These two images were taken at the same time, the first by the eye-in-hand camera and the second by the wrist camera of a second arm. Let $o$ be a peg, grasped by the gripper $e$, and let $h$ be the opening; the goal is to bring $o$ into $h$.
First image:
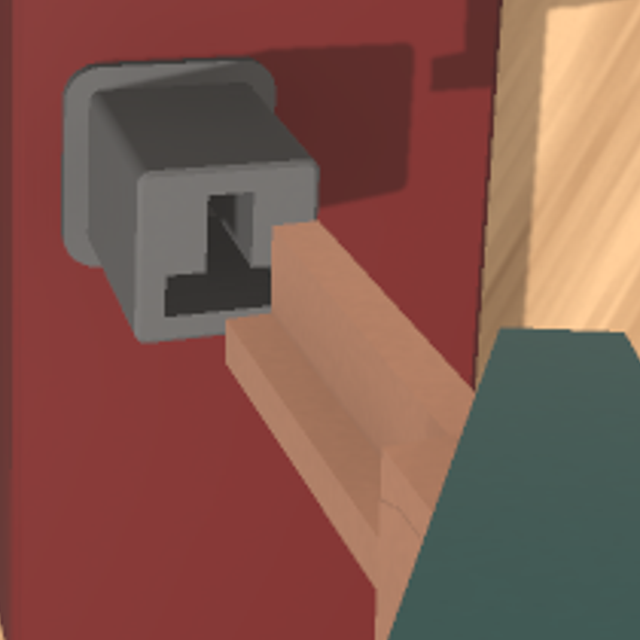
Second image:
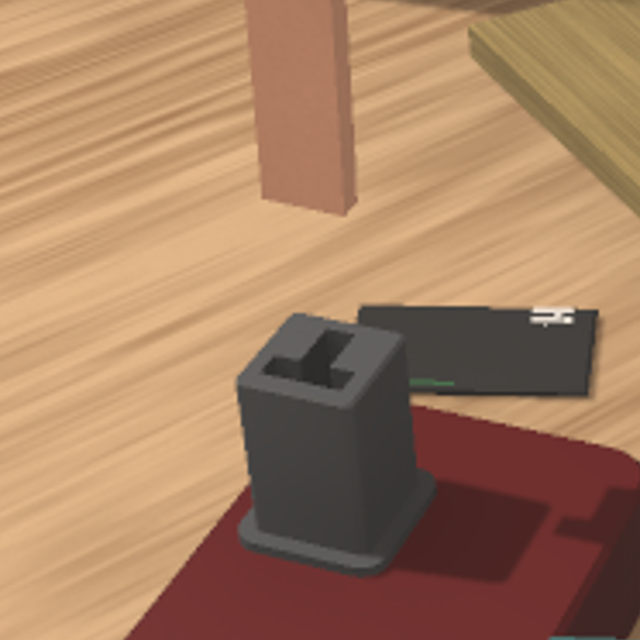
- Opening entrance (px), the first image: [229, 252]
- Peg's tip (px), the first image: [293, 287]
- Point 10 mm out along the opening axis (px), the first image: [262, 304]
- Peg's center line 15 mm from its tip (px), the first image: [370, 383]
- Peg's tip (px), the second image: [322, 185]
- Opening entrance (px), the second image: [320, 356]
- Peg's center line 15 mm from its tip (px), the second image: [314, 59]
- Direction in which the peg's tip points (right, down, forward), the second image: [-0.04, 0.81, 0.58]
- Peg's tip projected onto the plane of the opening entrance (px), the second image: [339, 330]
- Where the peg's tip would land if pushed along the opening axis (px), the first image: [227, 192]

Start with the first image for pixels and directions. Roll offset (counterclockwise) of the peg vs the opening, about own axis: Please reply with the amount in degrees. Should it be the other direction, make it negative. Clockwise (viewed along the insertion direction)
0.9

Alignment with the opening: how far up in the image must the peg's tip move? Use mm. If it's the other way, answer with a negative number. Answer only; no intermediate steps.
-5.0

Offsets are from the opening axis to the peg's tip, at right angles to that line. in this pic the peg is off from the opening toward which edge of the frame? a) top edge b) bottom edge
a

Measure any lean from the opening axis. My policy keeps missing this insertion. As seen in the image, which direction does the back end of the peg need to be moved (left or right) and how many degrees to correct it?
Left, 2.2 degrees
